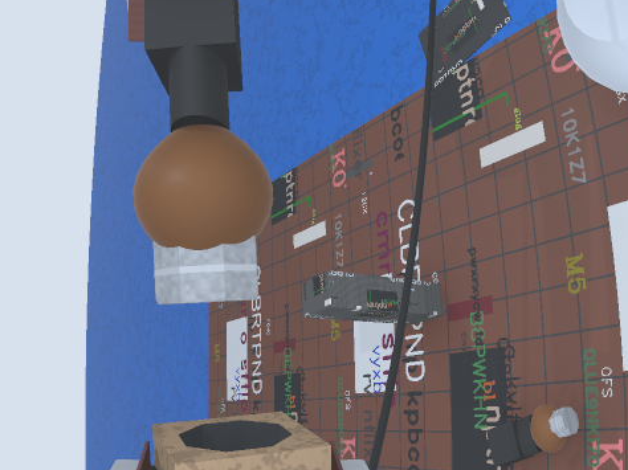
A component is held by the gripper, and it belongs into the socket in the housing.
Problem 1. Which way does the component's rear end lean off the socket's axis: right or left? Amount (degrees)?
0°
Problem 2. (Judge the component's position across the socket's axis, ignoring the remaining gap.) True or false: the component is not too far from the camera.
False
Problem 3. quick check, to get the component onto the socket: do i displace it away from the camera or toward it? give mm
toward the camera, 2 mm
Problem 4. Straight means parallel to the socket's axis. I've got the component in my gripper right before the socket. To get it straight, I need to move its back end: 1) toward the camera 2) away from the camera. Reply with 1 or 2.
1
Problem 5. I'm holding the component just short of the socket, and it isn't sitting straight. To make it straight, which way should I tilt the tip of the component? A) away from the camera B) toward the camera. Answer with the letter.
A
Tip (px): [208, 302]
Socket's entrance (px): [234, 434]
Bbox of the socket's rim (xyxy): [179, 420, 290, 451]
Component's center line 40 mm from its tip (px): [198, 57]
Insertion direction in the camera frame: [0.04, 0.99, 0.09]
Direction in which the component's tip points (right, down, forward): [0.05, 1.00, 0.01]
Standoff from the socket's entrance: 21 mm
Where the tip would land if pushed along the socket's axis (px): [214, 432]
